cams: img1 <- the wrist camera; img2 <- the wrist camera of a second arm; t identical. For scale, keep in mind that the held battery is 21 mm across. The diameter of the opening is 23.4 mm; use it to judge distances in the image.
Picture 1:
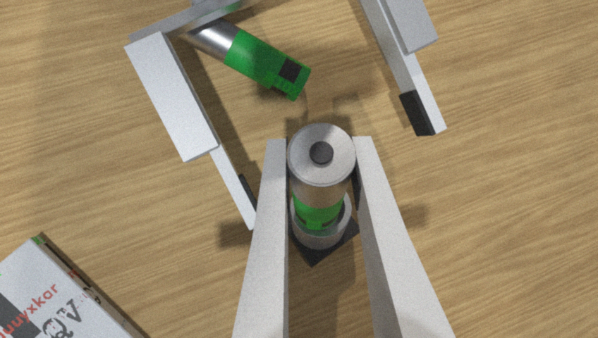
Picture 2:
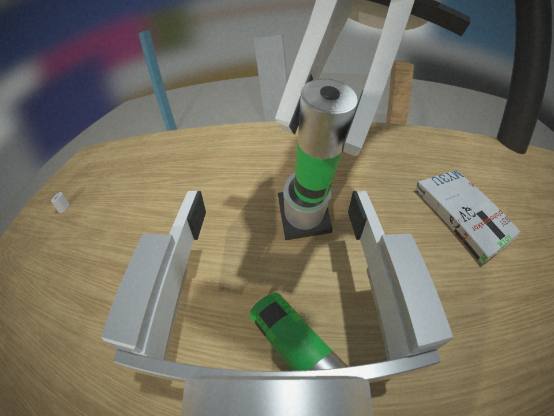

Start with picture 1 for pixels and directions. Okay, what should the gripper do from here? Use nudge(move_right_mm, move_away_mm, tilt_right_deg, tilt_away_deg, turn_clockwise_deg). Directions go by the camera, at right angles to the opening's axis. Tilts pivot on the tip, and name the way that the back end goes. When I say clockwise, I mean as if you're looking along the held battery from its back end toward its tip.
nudge(1.7, 1.5, 0, 2, 0)
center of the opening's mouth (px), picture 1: x=320, y=206
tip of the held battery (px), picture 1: x=316, y=208
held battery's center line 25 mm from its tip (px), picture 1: x=318, y=193
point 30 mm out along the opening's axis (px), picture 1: x=323, y=186
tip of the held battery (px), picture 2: x=311, y=187
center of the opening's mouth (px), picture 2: x=307, y=189
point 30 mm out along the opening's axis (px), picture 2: x=311, y=162
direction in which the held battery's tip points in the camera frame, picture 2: [0.02, 0.41, 0.91]
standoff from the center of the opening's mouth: 2.5 mm
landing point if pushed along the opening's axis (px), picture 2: x=311, y=189
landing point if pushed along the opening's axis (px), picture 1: x=316, y=209
